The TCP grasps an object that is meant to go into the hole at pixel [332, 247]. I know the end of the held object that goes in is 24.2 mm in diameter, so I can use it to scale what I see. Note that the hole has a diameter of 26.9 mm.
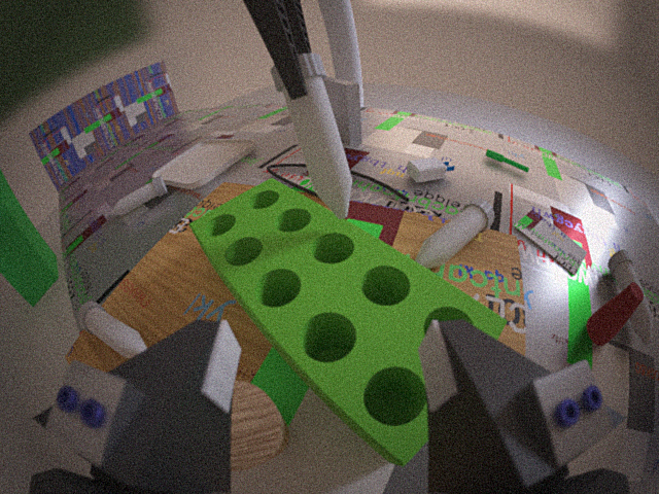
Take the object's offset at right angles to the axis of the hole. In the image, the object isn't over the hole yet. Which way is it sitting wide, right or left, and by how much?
Right, 8.1 mm

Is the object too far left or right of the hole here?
right

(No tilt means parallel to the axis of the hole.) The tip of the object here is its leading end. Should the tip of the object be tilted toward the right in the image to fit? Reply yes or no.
no

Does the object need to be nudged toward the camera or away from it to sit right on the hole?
Toward it

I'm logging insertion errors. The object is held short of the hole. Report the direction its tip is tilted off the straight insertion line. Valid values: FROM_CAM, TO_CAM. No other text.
TO_CAM

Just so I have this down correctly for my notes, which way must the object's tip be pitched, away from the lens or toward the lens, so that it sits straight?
Away

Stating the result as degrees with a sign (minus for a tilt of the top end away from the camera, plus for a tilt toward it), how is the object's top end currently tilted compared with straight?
-18.3°
